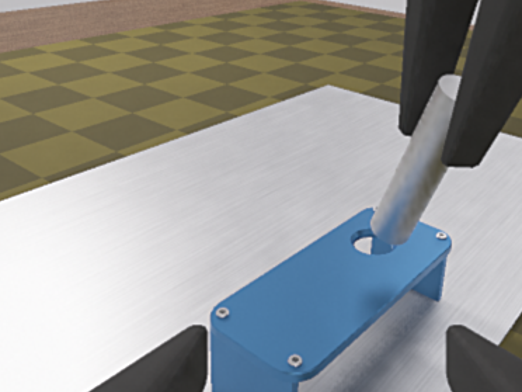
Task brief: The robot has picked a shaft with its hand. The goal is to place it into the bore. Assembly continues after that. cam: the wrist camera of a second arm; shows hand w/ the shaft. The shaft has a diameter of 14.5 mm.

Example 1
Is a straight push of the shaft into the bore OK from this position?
Not yet. Tilt the shaft's back end 15° left and 15° farther from the camera, pivoting on its lower end. Shift the shaft 5.5 mm left and 13.7 mm farther from the camera. Then slide it straight in.
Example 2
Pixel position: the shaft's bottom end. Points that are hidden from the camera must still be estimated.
[390, 228]
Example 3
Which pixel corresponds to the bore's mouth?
[373, 241]
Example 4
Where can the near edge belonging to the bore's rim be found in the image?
[372, 252]
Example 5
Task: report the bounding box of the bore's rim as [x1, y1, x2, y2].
[354, 230, 393, 252]
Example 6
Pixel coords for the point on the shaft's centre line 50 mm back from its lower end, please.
[446, 120]
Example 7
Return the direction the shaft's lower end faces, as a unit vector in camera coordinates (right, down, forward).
[-0.26, 0.76, 0.59]
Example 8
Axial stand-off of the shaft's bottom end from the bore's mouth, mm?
14.6 mm
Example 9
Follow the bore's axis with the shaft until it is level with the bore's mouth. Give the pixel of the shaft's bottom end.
[386, 263]
